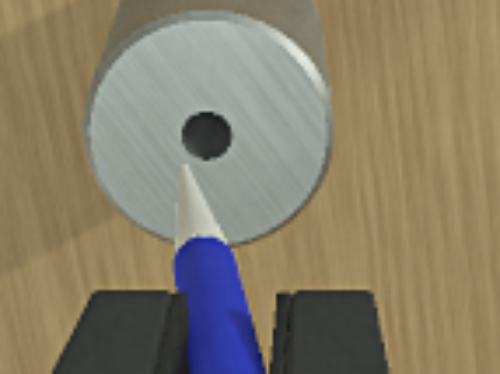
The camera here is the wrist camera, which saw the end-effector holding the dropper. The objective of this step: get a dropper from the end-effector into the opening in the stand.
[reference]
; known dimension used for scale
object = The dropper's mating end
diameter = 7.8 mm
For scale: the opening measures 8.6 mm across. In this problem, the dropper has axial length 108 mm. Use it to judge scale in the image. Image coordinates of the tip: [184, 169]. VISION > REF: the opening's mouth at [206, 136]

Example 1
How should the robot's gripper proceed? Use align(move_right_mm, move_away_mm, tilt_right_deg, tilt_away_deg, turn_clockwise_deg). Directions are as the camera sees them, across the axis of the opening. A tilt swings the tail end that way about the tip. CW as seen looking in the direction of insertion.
align(3.0, -2.0, -5, 6, 0)
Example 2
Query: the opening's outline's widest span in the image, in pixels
51
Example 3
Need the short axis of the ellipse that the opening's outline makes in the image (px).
48
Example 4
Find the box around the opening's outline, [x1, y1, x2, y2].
[181, 111, 232, 160]
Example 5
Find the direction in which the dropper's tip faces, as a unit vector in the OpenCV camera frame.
[-0.15, -0.27, 0.95]
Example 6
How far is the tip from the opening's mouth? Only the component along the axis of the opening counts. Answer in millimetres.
12.4 mm
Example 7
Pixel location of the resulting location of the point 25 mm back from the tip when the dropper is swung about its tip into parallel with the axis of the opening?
[176, 224]
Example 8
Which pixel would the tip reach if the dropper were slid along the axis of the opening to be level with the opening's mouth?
[187, 145]
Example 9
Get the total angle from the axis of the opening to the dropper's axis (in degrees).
7.9
